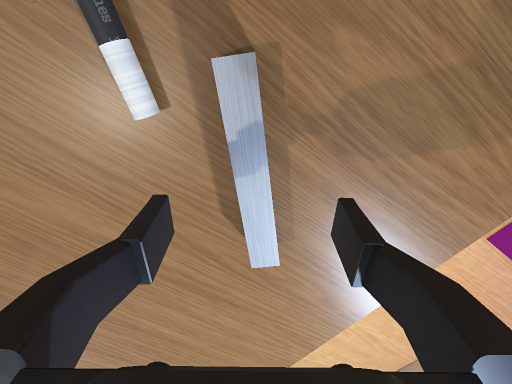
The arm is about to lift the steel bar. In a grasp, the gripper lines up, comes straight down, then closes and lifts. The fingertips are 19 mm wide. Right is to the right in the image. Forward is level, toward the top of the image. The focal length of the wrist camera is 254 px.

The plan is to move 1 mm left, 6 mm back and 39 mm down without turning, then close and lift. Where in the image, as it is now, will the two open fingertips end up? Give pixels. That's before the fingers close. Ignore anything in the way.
[190, 186] and [313, 188]

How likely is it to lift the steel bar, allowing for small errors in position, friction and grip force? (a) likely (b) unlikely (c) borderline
b

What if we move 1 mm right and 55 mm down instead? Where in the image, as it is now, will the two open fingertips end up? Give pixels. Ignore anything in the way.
[197, 166] and [312, 168]

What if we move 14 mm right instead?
[201, 214] and [363, 217]

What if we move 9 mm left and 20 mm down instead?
[165, 193] and [306, 195]

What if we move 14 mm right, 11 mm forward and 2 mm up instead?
[198, 195] and [371, 198]
